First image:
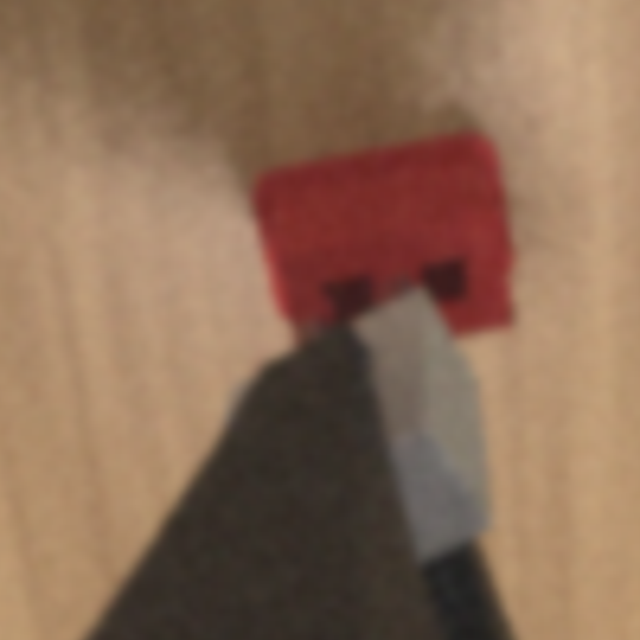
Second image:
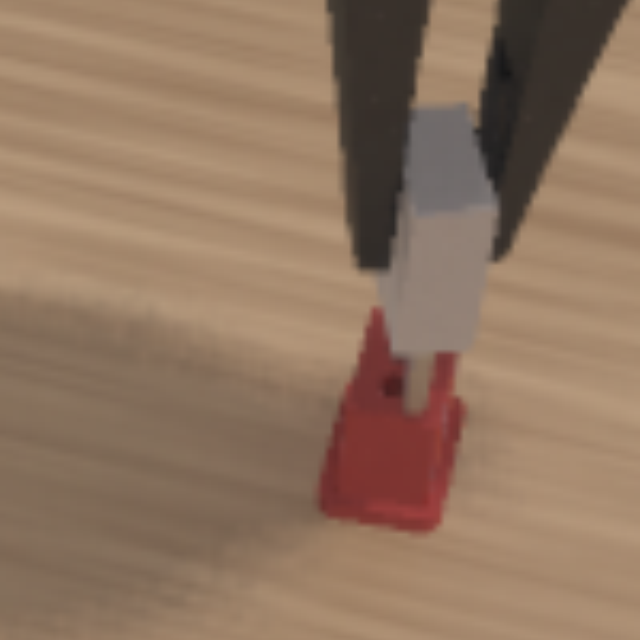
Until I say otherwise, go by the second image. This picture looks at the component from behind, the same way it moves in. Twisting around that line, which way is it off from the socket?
Counterclockwise.

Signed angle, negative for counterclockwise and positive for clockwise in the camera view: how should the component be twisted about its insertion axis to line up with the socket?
20°

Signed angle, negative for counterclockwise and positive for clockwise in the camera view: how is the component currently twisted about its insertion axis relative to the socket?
-20°

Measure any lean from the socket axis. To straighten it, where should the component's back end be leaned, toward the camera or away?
It should be leaned away from the camera.

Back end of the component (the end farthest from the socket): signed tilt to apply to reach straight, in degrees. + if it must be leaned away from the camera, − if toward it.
5°

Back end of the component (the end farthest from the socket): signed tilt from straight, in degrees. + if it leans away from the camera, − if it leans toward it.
-5°

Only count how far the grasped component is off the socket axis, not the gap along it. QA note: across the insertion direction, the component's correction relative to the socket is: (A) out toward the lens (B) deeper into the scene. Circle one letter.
B

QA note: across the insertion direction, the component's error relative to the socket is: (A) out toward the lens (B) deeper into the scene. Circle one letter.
A
